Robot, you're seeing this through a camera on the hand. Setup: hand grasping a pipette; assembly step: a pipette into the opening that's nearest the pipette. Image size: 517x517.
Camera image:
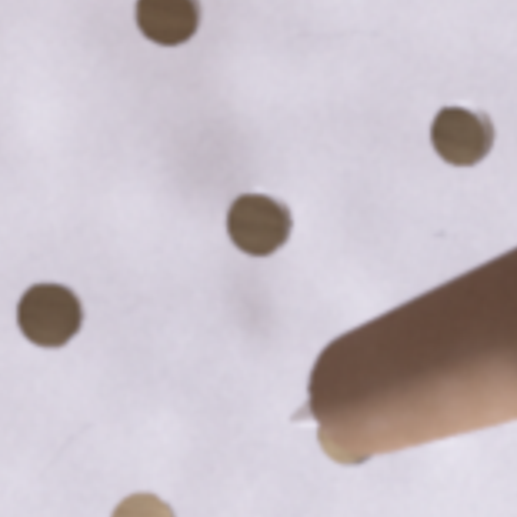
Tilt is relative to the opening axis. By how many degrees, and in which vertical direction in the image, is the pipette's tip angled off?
6° down

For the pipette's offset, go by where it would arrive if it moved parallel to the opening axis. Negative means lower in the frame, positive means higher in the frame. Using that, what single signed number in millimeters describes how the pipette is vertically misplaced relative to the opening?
+2 mm

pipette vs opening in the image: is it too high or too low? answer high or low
high

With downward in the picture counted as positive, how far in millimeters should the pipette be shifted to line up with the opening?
+2 mm

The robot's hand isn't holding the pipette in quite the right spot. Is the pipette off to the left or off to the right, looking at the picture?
It's off to the left.

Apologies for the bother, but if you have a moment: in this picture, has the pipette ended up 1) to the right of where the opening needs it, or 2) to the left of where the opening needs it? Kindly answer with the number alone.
2
